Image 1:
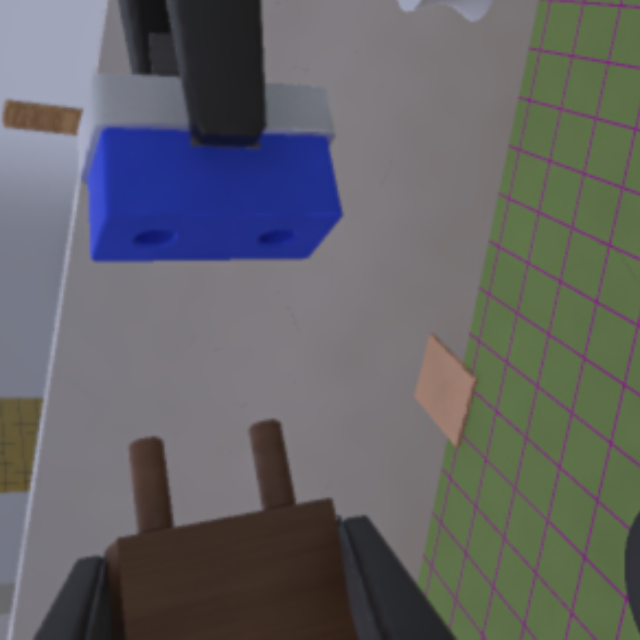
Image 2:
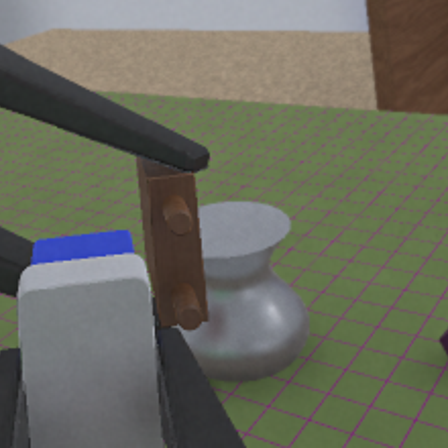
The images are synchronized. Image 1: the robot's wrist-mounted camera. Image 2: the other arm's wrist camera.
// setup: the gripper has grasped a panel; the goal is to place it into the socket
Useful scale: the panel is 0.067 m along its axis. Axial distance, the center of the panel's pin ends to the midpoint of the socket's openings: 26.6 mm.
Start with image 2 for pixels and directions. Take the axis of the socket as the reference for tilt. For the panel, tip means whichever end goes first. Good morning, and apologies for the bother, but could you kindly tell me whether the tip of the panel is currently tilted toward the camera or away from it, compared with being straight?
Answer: Toward

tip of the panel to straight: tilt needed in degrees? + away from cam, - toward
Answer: +3°

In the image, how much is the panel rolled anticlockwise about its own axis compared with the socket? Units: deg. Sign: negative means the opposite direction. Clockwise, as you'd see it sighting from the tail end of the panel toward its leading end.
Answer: 0

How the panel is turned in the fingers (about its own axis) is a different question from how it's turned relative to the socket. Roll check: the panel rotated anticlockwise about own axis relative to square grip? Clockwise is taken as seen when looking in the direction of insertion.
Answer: no

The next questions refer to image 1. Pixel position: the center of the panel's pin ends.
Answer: (206, 431)

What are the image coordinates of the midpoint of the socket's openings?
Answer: (217, 239)

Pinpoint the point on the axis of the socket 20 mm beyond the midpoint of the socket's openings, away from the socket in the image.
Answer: (231, 354)

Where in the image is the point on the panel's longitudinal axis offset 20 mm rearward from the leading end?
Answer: (225, 556)

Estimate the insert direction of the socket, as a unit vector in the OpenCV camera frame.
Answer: [-0.16, -0.84, 0.52]

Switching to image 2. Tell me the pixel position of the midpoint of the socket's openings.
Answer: (91, 336)

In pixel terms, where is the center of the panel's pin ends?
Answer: (185, 271)

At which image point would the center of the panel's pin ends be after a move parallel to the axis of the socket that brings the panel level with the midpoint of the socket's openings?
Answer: (203, 326)

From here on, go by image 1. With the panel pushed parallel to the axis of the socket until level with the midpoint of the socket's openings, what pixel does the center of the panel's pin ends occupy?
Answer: (192, 288)
